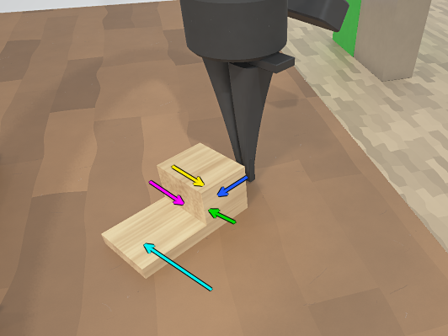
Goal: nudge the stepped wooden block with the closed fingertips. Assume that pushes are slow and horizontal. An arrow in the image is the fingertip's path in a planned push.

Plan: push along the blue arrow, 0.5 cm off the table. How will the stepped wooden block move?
It slides along with almost no turn.
